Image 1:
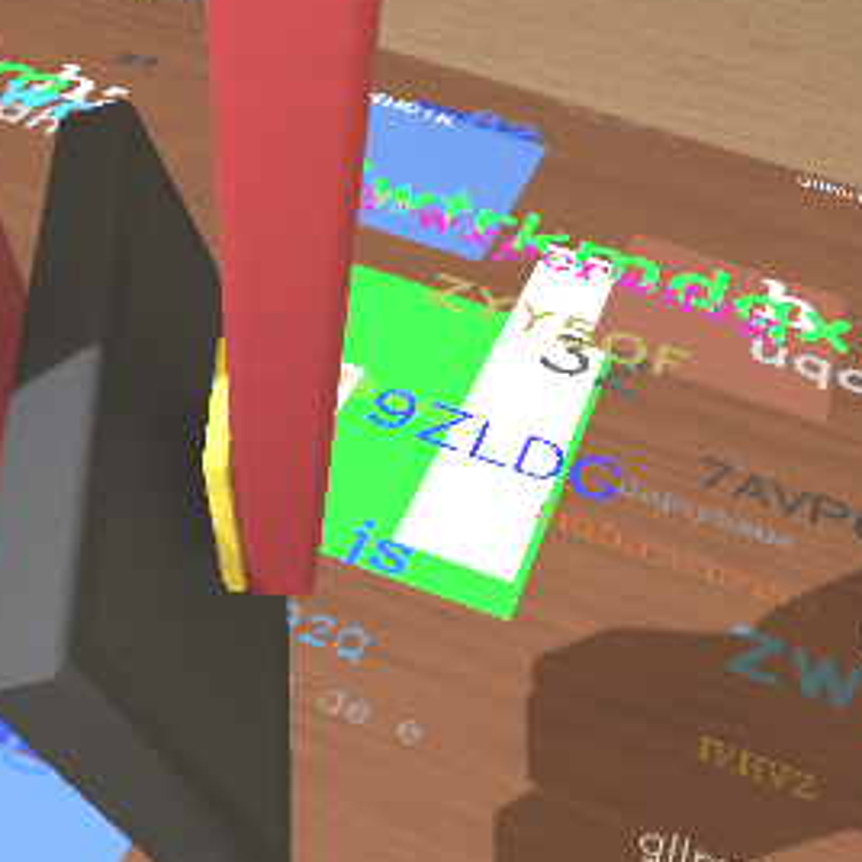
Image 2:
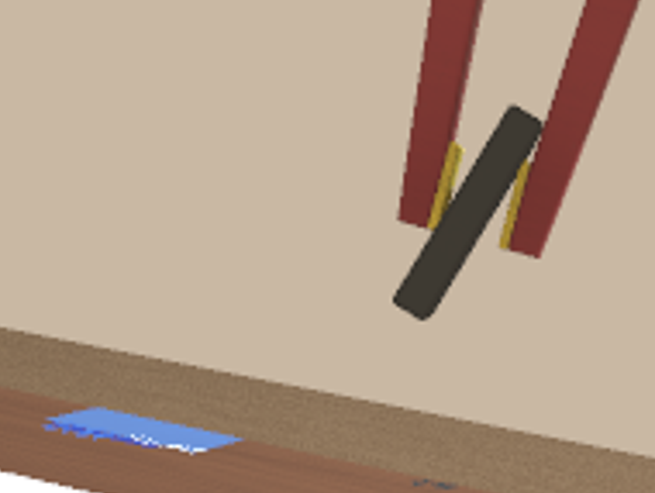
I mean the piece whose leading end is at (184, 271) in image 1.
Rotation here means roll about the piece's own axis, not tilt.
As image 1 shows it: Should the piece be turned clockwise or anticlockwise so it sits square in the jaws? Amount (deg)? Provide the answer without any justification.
16° clockwise
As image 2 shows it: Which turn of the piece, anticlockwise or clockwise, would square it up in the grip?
anticlockwise
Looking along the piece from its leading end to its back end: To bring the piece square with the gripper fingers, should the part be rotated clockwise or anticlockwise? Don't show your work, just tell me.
anticlockwise
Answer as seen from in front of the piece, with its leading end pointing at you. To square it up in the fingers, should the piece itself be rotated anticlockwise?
yes
